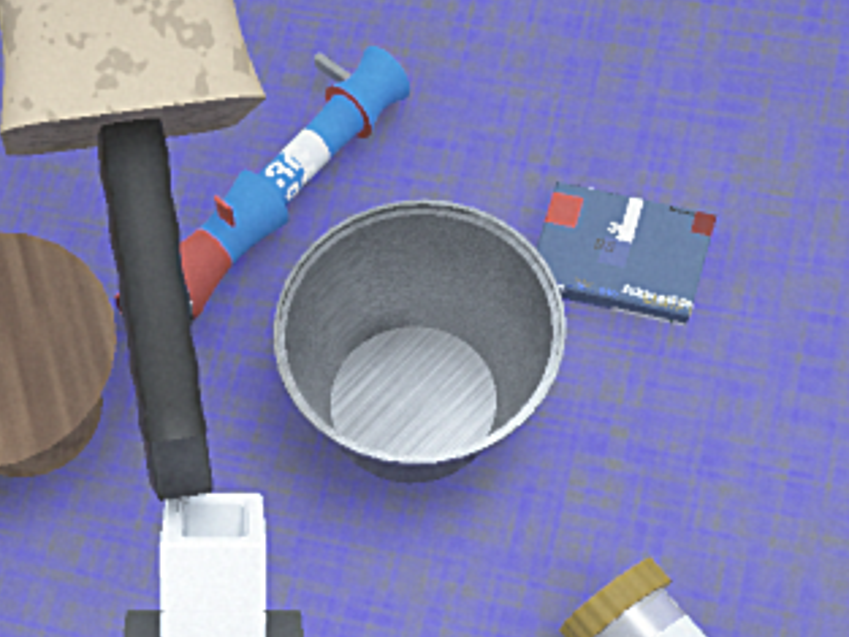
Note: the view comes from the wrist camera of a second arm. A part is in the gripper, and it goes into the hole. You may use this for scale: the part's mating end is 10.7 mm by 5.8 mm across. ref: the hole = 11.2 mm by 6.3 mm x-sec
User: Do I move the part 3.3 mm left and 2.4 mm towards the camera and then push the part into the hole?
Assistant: Not yet. That move goes the wrong way. Tilt the part's tail end 8° right and 9° towards the camera, pivoting on its tip. Turn it 8° clockwise, as seen from its tail end. Move the part 3.3 mm right and 2.4 mm towards the camera. Then guide it straight in.

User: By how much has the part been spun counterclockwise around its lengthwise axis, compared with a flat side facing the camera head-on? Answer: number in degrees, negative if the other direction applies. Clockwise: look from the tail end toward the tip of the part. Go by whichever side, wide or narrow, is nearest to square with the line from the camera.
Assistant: 5

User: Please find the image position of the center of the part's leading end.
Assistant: (181, 489)

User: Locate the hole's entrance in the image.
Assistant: (213, 516)

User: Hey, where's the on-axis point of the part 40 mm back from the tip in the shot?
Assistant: (119, 72)

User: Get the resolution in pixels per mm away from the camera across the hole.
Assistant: 3.3

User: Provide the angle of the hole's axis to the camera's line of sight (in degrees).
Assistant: 70°

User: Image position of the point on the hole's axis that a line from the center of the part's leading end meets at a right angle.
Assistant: (213, 496)

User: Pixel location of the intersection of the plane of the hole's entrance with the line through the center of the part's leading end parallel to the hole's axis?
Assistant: (181, 509)
